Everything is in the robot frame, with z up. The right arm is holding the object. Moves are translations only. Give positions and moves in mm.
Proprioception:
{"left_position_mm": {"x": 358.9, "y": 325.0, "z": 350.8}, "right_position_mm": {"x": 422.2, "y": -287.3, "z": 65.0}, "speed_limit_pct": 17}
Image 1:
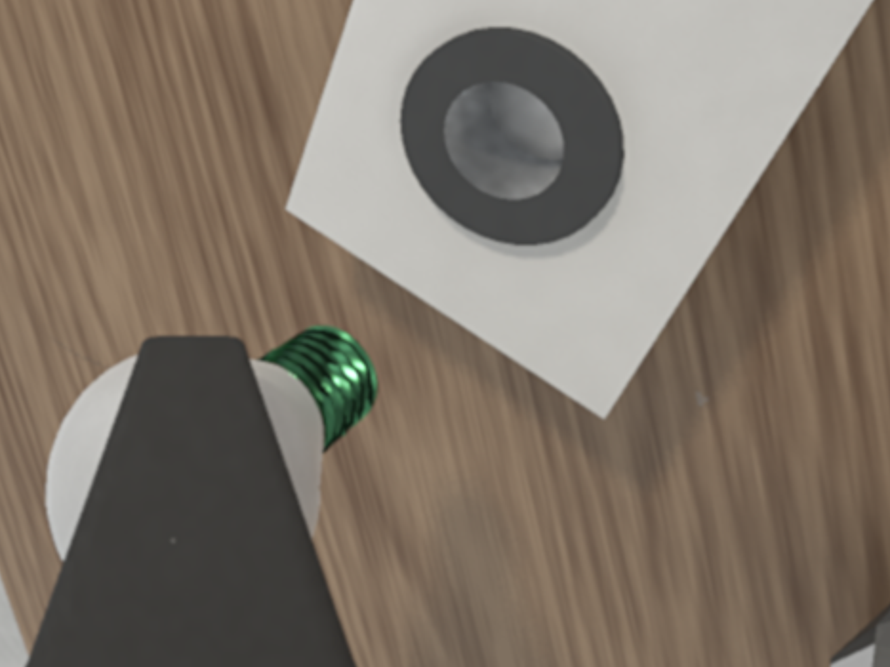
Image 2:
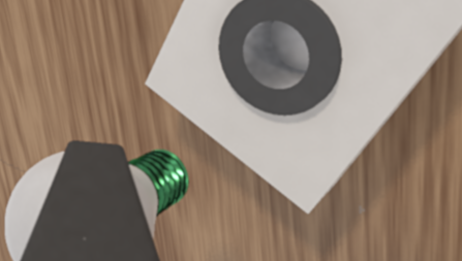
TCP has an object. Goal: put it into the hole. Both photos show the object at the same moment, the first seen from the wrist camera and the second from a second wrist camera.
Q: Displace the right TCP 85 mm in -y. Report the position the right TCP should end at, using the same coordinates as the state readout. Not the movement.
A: {"x": 422.2, "y": -372.3, "z": 65.0}
